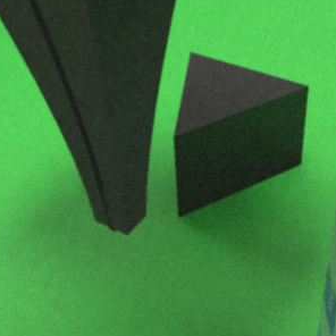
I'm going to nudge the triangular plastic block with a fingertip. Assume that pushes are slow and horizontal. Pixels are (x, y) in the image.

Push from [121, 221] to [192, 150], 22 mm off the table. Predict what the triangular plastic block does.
It slides along with almost no turn.
